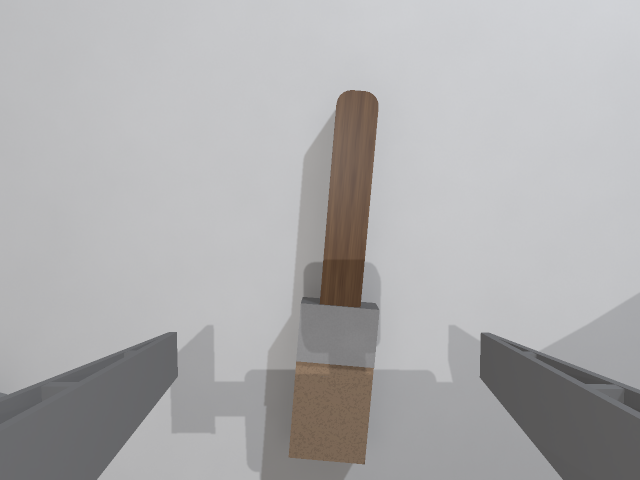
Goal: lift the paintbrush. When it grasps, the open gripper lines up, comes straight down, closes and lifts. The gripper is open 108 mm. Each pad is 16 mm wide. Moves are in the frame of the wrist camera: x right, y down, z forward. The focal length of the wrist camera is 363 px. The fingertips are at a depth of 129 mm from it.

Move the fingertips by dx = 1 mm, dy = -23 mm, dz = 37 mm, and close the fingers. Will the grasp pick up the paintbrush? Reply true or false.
true

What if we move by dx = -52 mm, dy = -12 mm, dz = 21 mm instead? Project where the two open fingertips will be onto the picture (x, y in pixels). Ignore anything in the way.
(73, 310) and (332, 310)

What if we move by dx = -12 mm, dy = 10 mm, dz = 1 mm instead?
(145, 379) and (445, 381)

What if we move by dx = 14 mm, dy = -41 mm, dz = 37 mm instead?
(238, 239) and (474, 238)

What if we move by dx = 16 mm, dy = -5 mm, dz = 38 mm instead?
(244, 316) and (479, 317)
